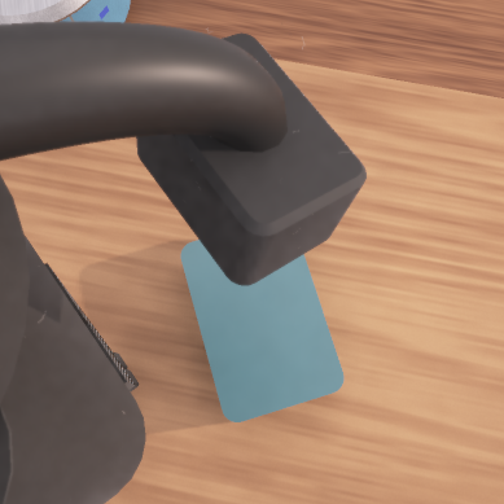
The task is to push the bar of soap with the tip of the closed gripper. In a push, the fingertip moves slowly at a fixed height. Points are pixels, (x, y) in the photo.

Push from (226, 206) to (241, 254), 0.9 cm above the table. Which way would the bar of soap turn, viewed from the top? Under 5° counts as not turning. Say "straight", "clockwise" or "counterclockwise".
straight

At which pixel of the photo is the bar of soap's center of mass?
(261, 319)

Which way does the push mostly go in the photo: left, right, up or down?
down
